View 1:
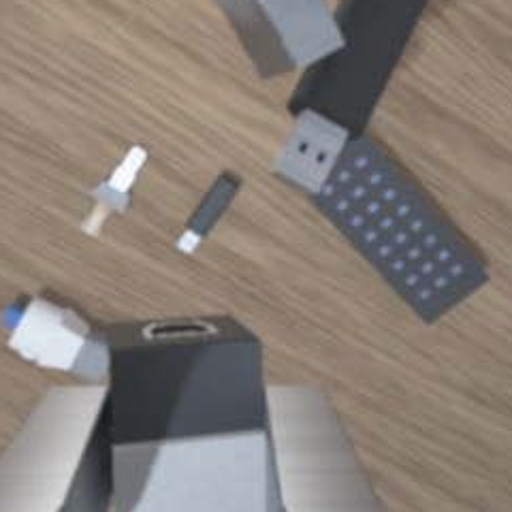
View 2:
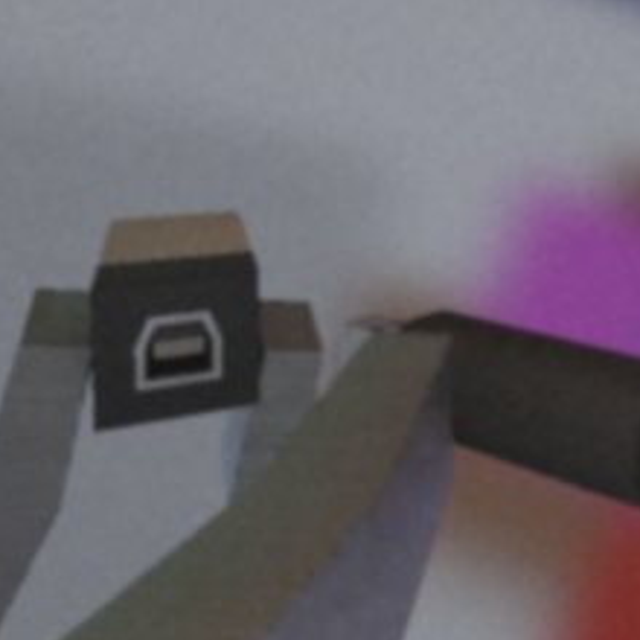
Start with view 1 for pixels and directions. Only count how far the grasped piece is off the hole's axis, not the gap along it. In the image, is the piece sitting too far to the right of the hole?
Yes

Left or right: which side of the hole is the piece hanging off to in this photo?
right

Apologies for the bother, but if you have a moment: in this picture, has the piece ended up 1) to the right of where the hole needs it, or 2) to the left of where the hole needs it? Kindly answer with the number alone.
1

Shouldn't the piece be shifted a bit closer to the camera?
Yes

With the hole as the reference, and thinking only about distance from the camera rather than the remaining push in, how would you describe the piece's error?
Further from the camera than the target

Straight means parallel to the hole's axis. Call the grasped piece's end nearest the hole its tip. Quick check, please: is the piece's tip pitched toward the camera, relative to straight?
Yes

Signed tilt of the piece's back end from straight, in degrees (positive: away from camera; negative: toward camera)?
+7°

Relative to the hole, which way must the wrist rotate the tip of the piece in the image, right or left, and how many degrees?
Right, 29 degrees

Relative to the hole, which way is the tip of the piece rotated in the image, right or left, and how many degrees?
Left, 29 degrees
